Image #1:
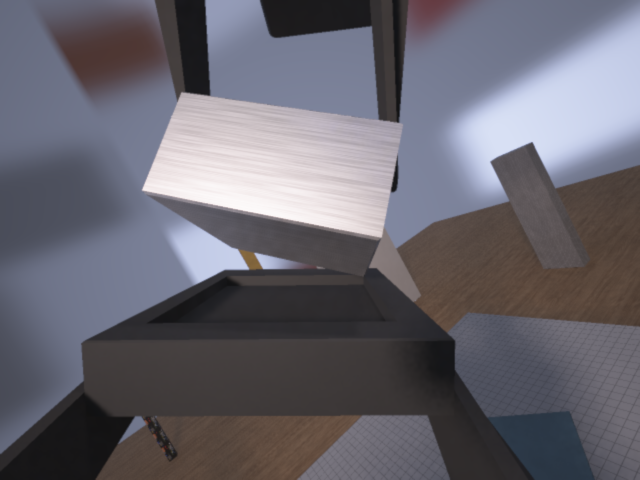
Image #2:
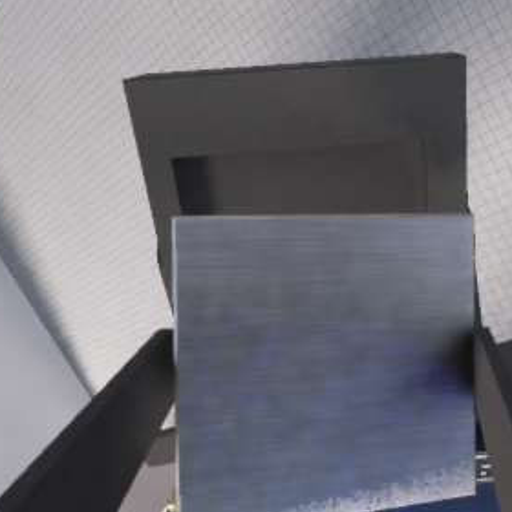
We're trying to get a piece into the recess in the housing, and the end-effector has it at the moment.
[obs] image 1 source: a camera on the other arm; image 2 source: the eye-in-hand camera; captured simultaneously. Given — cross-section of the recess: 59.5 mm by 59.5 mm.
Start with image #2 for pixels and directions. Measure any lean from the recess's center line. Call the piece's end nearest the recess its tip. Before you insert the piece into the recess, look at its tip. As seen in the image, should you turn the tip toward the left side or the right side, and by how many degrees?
The right side, 9 degrees
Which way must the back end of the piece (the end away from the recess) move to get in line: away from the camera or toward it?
Away from the camera
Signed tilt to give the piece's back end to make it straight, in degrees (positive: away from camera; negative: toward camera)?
+20°
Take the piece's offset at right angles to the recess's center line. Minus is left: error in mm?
2 mm
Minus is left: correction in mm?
-2 mm
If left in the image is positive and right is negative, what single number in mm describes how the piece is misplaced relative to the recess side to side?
-2 mm
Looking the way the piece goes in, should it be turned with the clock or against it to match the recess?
Against it
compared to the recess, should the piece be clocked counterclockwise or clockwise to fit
counterclockwise
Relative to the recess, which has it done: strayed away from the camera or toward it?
away
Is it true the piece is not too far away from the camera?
No
